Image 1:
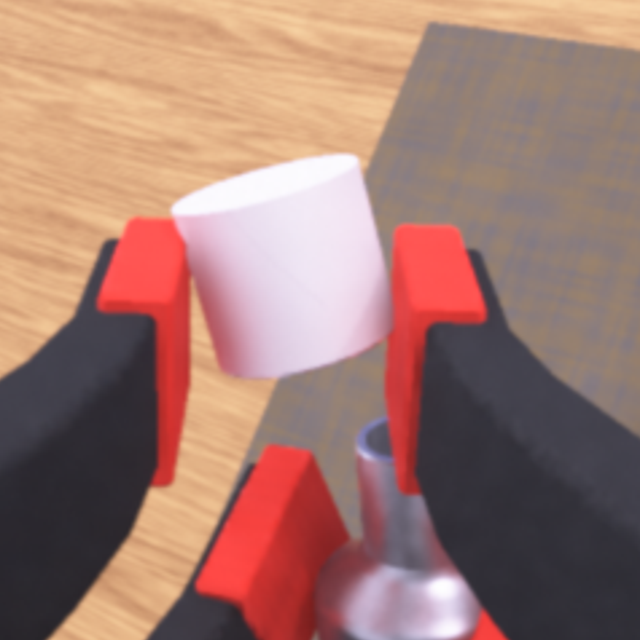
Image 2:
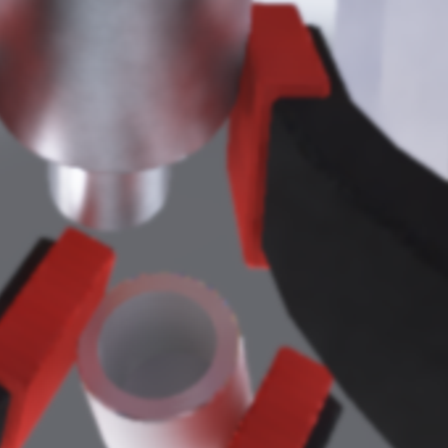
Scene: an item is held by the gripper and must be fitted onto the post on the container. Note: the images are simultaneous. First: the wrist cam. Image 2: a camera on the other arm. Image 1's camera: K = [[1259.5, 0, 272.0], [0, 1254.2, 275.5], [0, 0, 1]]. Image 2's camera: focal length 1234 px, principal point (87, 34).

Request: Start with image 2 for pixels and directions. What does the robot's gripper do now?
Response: Tilt the item's back end 11 degrees left, pivoting on its leading end. Move the item 5.7 mm left and 9.8 mm away from the camera. Then slide it straight on.
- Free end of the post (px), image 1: (413, 436)
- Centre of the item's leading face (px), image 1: (308, 343)
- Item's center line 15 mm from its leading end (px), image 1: (265, 186)
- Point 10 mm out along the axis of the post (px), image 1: (407, 343)
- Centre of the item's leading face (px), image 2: (156, 343)
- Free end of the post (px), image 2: (109, 182)
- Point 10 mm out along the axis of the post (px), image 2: (107, 238)
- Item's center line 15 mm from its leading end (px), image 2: (176, 411)
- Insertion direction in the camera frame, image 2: [0.00, -0.68, -0.73]
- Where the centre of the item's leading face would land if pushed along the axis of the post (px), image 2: (163, 271)
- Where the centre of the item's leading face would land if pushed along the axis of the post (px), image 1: (321, 475)
